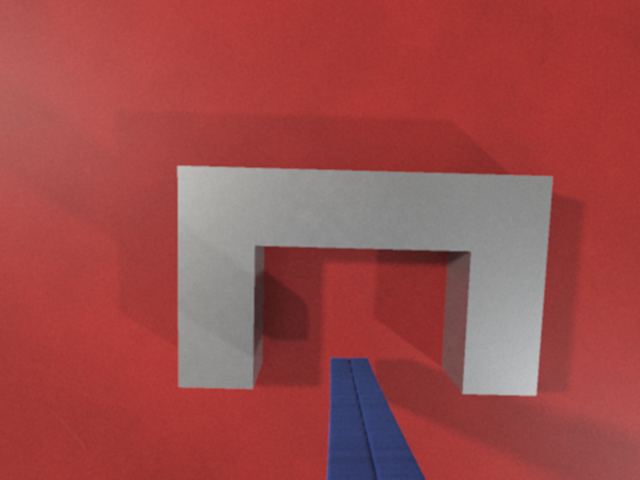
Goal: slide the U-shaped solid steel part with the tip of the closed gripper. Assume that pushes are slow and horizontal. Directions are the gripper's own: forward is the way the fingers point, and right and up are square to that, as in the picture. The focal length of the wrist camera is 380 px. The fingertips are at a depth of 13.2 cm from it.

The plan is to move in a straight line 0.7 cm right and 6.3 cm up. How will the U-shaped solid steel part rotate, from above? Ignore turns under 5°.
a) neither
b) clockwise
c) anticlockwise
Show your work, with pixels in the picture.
The push goes from (348, 376) to (368, 194).
In the picture, it goes mostly up.
The center of mass is at (359, 256).
The push's line passes through the center of mass.
Pushing up, through the center of mass, slides it with almost no turn.
Answer: a

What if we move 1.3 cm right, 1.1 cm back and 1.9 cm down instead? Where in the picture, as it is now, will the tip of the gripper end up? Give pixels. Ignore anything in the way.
(391, 446)
